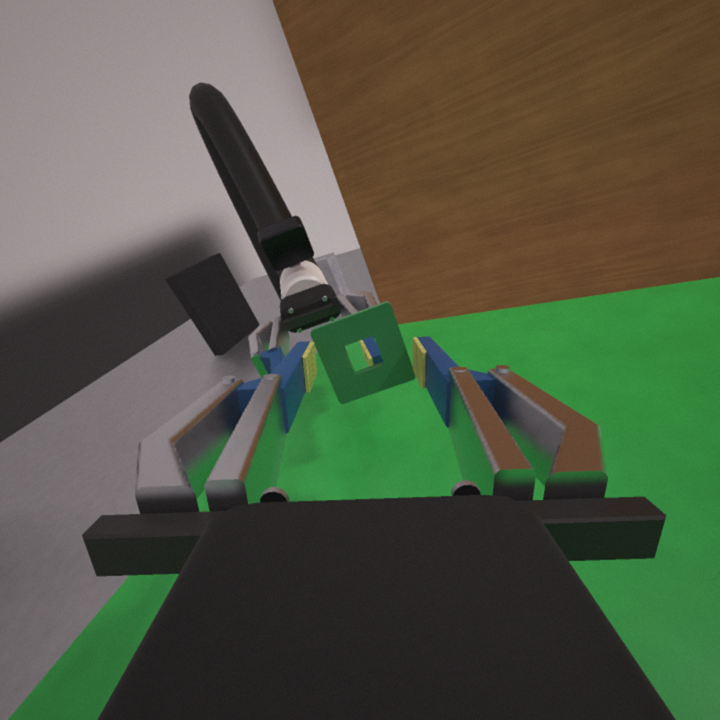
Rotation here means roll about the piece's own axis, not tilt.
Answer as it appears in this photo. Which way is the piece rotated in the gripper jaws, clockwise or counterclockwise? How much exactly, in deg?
18 degrees counterclockwise
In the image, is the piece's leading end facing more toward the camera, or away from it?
away
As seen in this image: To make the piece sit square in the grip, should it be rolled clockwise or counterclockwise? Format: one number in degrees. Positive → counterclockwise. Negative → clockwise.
-18
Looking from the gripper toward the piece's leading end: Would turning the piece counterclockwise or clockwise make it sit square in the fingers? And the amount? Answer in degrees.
18 degrees clockwise
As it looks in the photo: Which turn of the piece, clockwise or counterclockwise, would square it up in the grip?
clockwise
